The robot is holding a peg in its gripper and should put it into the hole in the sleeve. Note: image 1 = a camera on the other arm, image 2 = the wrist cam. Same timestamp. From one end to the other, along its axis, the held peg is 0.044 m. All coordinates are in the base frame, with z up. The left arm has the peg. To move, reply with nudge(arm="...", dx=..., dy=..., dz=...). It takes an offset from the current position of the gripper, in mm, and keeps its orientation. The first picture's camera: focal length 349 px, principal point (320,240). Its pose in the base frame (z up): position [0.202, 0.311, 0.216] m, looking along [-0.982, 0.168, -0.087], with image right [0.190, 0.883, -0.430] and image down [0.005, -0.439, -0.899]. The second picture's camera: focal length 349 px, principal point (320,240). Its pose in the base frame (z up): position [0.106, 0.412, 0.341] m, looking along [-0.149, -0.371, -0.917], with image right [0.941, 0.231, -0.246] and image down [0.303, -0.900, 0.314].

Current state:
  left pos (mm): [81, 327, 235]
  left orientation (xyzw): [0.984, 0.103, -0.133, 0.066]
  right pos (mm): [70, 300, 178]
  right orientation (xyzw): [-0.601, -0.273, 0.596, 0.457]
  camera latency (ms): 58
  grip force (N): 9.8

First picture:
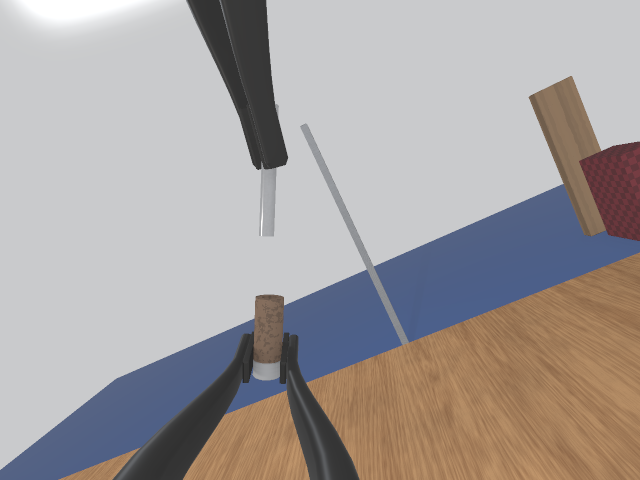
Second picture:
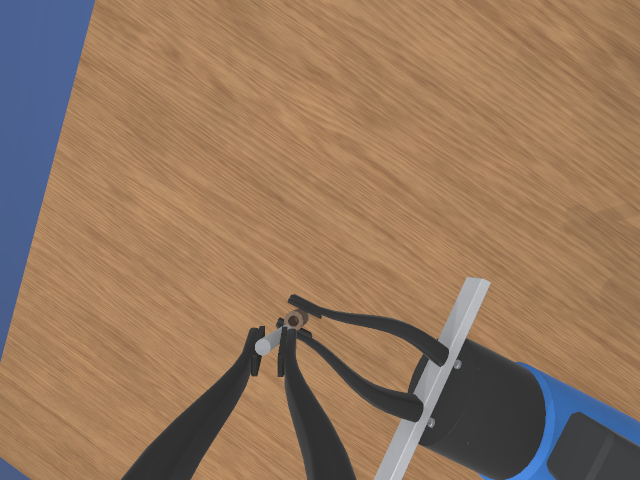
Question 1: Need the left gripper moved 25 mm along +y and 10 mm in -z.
nudge(arm="left", dx=0, dy=25, dz=-10)
